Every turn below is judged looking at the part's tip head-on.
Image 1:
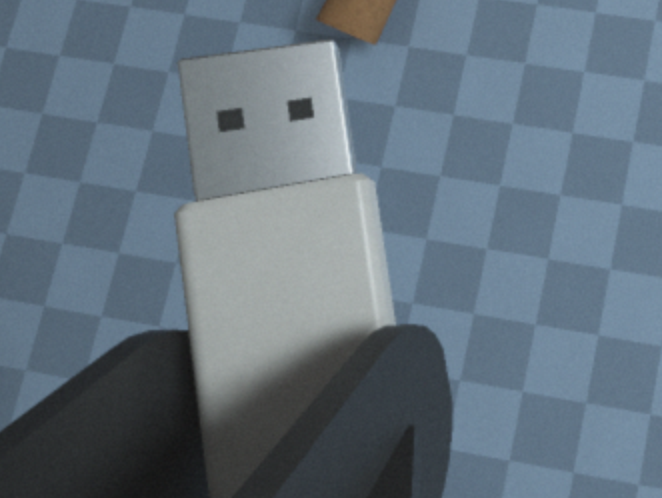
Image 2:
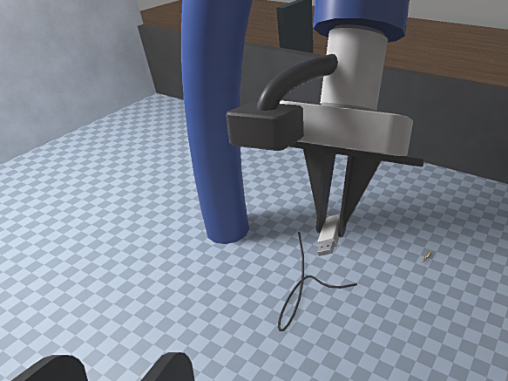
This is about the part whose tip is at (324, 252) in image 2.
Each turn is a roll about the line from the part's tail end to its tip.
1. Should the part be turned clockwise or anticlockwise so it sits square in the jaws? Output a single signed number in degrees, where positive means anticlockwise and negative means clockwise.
-22
